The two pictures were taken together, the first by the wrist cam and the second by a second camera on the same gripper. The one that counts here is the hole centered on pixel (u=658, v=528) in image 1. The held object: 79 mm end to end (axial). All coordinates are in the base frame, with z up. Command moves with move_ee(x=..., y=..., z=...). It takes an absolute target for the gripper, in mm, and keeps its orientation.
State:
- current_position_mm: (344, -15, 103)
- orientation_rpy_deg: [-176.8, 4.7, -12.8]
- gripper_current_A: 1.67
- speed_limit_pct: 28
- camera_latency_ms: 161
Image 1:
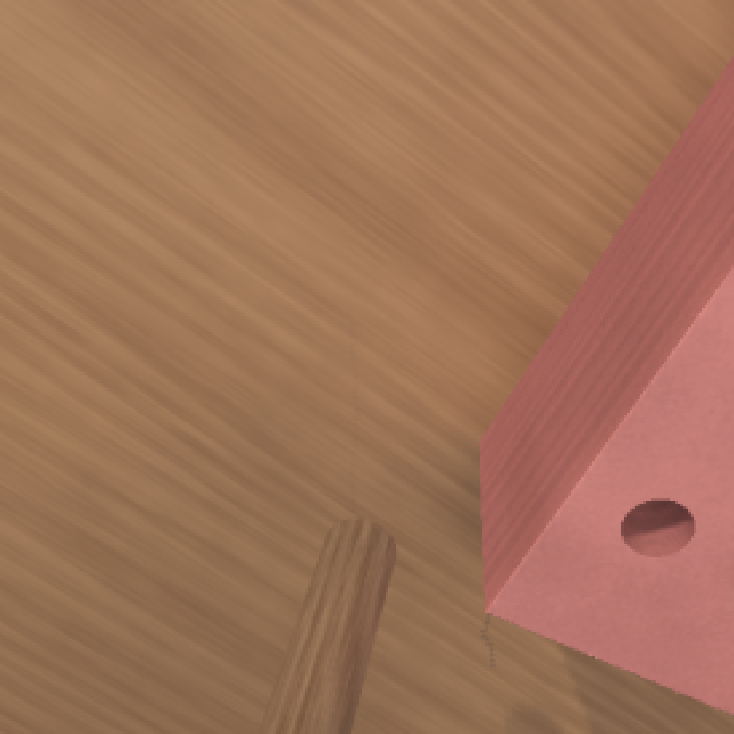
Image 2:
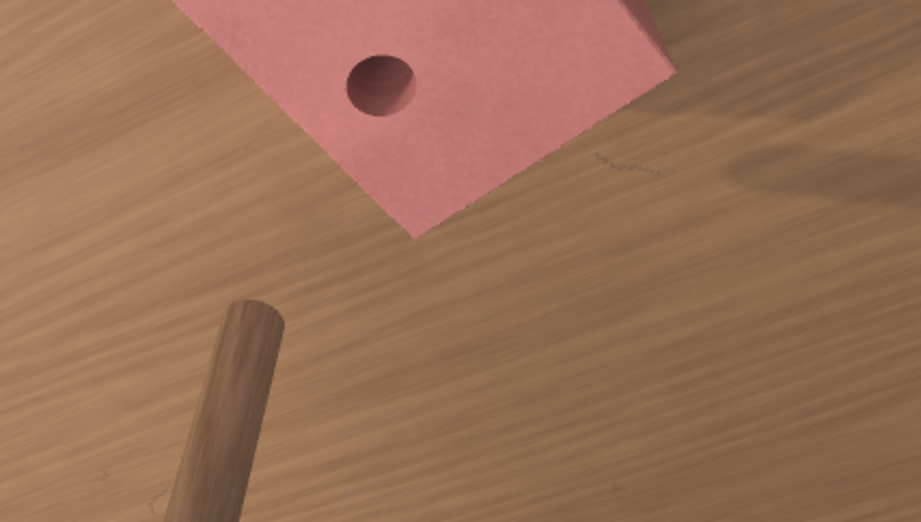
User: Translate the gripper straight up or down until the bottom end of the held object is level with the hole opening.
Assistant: move_ee(x=344, y=-15, z=94)

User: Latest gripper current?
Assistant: 1.67 A
